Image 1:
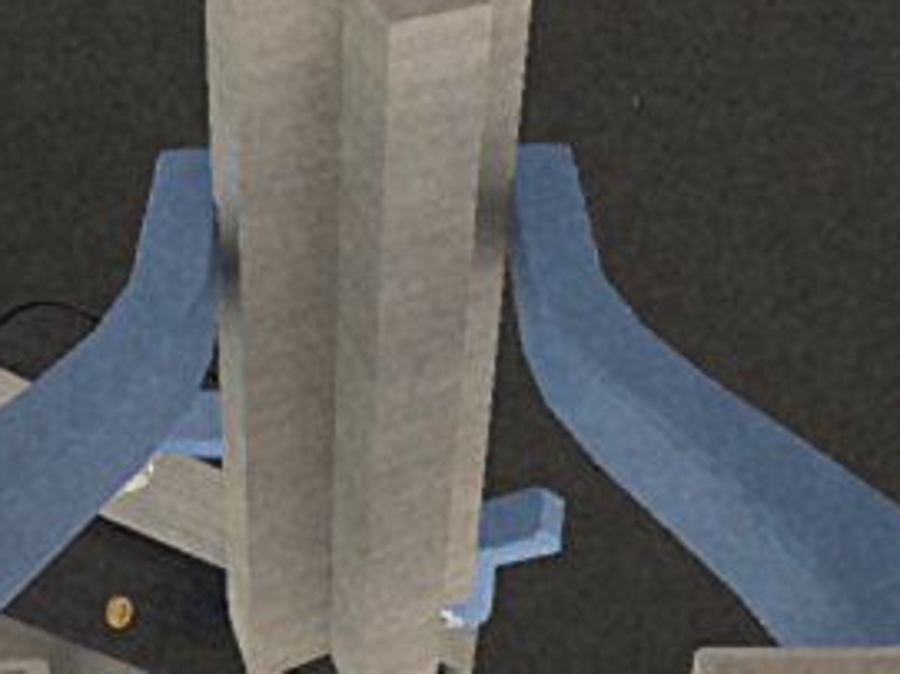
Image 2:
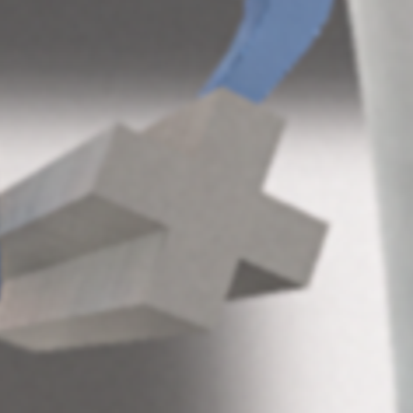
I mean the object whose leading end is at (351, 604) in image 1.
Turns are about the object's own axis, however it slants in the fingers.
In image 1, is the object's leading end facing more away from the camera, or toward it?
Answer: away
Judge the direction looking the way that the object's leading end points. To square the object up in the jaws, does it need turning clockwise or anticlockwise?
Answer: clockwise
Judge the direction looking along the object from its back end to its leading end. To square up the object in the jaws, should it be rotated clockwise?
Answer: yes
